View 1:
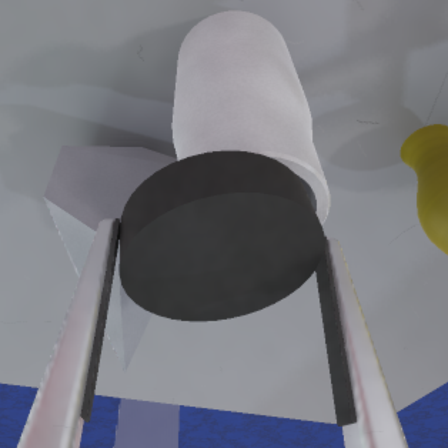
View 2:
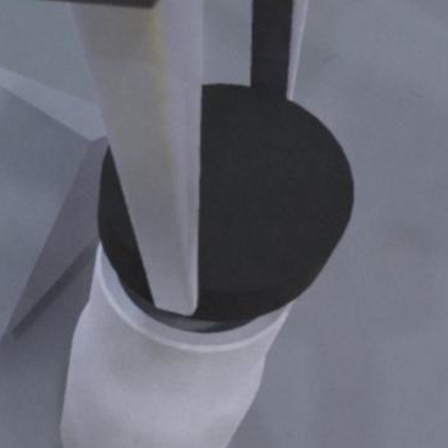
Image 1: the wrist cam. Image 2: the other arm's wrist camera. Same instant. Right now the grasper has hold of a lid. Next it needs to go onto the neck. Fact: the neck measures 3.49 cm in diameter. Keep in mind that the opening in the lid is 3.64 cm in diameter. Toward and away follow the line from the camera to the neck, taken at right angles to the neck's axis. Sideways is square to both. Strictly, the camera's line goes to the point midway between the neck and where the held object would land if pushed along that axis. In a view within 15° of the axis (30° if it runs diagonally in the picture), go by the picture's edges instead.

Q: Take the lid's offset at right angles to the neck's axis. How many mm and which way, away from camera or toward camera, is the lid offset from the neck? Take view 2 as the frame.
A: 8.3 mm away from the camera.

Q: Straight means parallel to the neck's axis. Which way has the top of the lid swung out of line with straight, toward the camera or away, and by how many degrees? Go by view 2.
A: Toward the camera, 7°

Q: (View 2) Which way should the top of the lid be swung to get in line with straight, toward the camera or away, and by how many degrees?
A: Away from the camera, 7°

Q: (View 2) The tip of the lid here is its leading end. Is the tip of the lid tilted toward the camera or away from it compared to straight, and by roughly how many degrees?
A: Away from the camera, 7°
